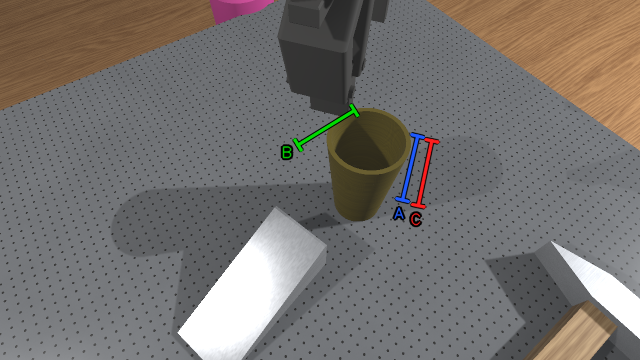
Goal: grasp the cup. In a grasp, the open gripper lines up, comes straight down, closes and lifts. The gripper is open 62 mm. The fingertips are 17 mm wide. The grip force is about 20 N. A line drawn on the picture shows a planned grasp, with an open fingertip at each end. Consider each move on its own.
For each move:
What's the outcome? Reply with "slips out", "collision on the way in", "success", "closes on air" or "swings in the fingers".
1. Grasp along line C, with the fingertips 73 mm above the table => closes on air
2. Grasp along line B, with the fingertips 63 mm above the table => closes on air
